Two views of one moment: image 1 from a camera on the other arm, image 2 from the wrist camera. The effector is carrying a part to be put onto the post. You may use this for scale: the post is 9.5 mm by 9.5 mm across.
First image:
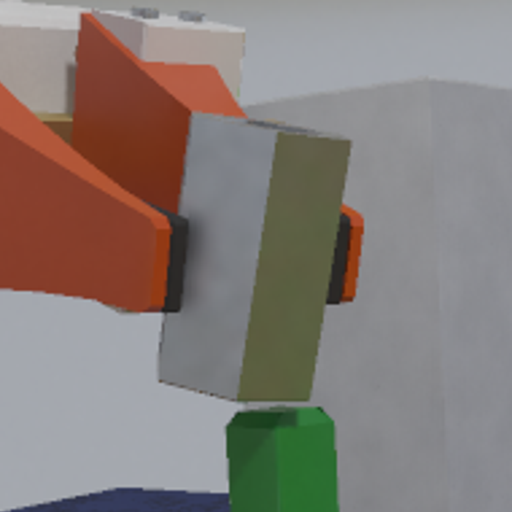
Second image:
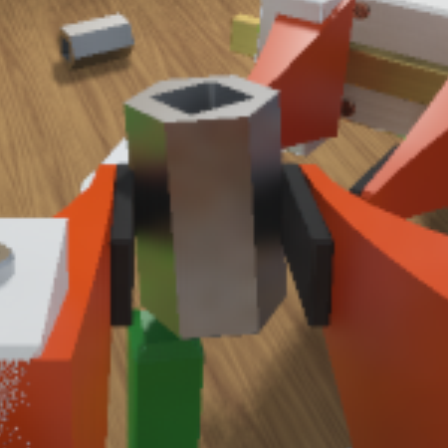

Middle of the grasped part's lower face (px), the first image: [231, 381]
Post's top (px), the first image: [279, 409]
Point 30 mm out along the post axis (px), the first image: [264, 150]
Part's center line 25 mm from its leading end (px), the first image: [264, 162]
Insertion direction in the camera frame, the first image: [0.05, 0.99, 0.09]
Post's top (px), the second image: [164, 324]
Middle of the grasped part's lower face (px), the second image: [214, 302]
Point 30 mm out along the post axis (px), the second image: [170, 142]
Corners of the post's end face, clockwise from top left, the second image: [132, 306], [187, 301], [198, 343], [140, 349]
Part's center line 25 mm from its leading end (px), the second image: [203, 127]
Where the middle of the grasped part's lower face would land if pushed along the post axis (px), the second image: [212, 322]
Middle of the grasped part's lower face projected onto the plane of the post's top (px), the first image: [233, 414]

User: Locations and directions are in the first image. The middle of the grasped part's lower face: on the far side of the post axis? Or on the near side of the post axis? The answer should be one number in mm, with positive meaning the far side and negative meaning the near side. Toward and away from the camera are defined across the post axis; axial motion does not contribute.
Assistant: -3.9

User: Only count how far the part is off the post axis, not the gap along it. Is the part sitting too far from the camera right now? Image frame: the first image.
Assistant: No

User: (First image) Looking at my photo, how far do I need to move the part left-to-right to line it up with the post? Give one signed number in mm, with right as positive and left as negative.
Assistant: +5.3 mm

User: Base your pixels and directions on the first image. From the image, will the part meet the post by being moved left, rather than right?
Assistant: No

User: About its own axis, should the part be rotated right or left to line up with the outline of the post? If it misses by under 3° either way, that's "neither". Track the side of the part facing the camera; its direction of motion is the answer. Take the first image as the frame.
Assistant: Left

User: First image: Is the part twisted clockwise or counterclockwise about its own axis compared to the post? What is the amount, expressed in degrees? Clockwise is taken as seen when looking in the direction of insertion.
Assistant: Counterclockwise, 23°

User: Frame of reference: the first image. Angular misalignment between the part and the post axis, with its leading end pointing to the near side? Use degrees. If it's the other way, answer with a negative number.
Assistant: -9

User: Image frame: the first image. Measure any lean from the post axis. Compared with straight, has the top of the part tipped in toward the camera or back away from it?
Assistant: It has tipped 9 degrees in toward the camera.

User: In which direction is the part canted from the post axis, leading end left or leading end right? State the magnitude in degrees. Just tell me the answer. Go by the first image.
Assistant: Left, 12°

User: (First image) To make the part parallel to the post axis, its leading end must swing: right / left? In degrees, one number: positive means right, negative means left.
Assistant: +12
